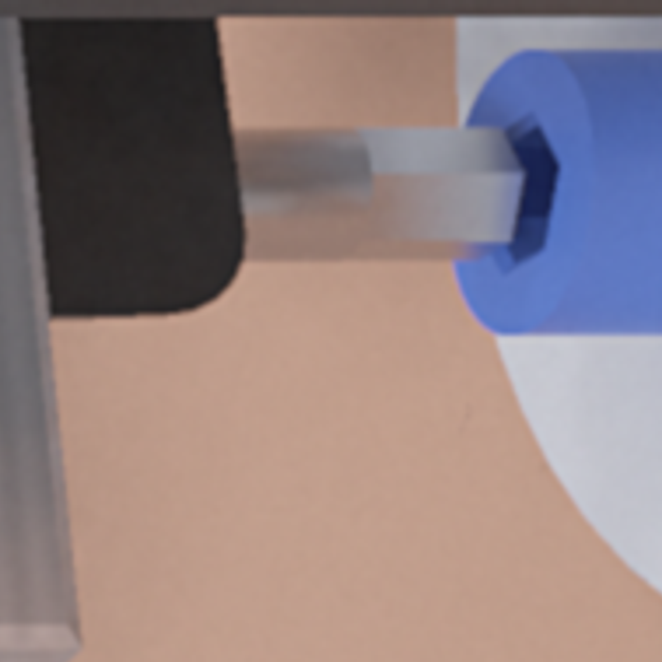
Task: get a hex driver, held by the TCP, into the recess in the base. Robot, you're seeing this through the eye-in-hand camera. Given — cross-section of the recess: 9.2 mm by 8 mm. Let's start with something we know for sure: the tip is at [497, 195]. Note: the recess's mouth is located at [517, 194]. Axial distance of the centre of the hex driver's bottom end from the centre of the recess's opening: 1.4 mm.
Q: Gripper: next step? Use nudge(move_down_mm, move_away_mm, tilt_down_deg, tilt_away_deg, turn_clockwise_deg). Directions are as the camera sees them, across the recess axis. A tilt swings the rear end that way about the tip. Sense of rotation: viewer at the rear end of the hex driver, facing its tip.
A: nudge(-0.1, 0.2, 0, 0, 0)

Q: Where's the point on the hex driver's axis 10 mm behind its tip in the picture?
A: [342, 195]

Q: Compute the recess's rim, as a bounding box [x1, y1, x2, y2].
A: [483, 125, 552, 261]

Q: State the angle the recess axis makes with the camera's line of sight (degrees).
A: 63°

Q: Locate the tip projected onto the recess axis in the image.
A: [496, 194]

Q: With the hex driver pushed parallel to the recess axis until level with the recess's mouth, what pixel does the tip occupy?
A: [518, 195]
